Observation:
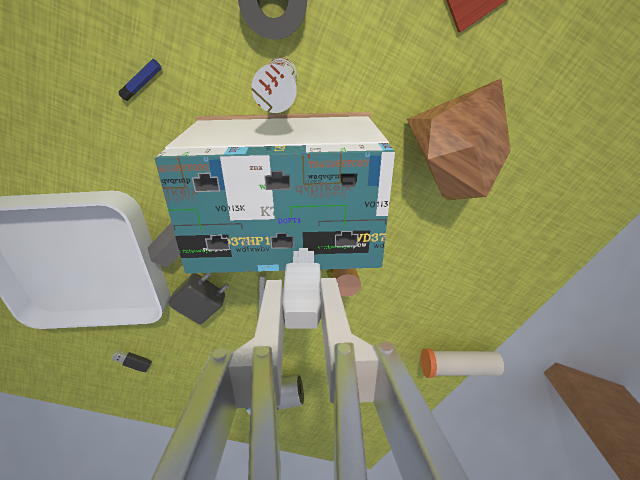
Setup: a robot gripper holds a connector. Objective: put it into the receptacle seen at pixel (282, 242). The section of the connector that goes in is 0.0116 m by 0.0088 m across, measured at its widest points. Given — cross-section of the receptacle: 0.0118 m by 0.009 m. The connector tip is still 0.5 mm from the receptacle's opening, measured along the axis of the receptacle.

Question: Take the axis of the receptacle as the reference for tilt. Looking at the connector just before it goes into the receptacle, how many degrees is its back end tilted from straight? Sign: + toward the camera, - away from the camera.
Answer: -4°
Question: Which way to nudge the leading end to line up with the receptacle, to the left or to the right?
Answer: left
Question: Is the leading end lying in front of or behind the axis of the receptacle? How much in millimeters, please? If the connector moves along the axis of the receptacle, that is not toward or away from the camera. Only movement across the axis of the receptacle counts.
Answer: behind, 8.0 mm
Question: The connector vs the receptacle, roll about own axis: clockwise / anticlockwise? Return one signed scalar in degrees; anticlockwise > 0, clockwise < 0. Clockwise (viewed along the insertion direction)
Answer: 0
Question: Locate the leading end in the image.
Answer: (303, 255)
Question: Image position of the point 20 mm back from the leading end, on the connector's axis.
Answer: (302, 278)
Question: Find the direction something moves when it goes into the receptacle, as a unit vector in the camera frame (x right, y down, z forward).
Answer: [-0.02, -0.53, 0.85]
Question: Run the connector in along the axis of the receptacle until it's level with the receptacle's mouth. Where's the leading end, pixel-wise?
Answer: (303, 254)
